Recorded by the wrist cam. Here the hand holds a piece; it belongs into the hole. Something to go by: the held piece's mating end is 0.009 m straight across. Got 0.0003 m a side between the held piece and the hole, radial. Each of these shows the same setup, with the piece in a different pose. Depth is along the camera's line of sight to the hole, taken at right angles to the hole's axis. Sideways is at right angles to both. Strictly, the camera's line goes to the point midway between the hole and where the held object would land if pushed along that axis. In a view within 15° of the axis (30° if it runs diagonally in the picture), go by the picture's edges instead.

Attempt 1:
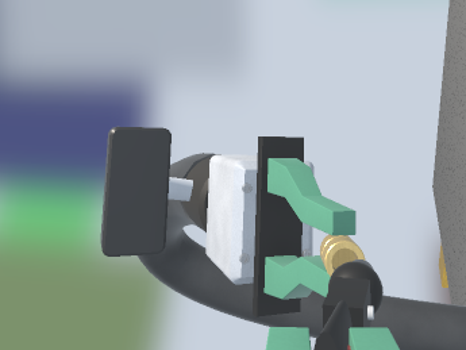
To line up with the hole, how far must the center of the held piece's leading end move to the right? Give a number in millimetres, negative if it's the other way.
-3.5

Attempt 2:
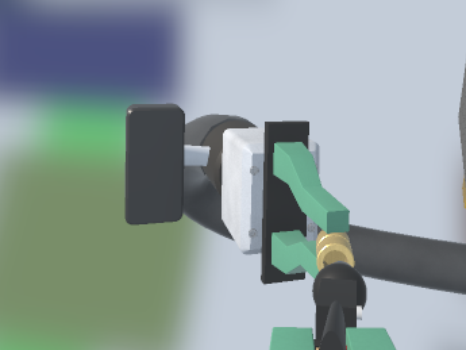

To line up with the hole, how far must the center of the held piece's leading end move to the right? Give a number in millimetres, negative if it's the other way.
-1.3

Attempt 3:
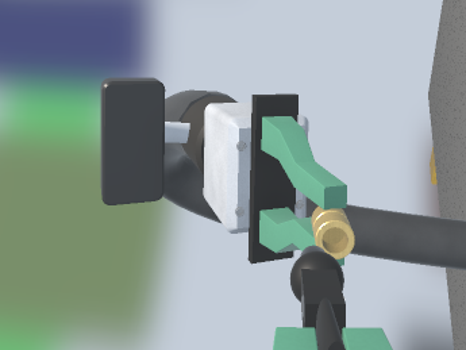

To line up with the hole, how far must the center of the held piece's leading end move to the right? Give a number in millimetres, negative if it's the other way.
8.8

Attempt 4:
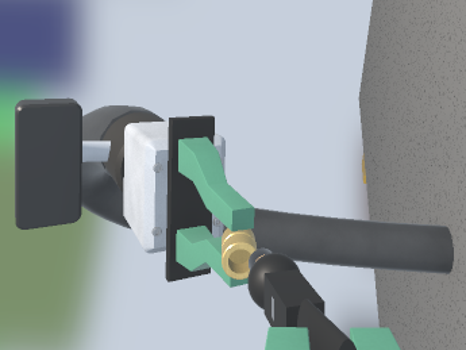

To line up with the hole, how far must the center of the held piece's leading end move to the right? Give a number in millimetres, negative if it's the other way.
-7.2

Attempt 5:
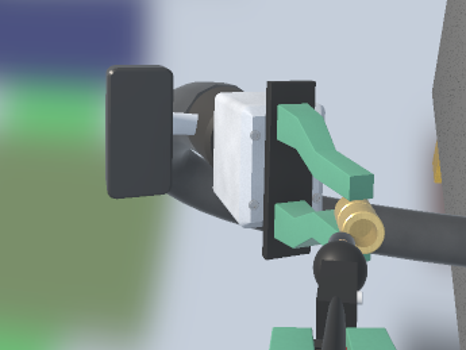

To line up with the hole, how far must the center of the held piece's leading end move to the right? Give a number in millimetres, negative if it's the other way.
8.0

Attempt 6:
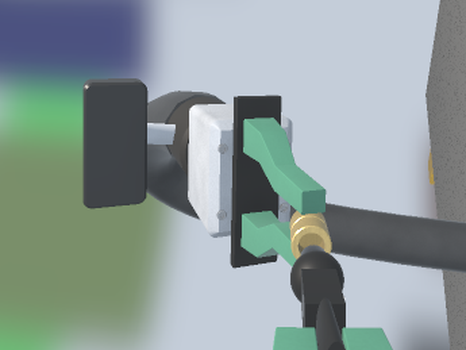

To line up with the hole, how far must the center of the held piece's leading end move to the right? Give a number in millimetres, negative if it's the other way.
0.0

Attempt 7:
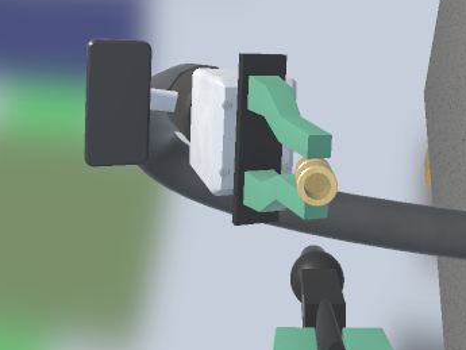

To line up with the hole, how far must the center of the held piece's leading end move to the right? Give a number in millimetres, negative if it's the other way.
7.0
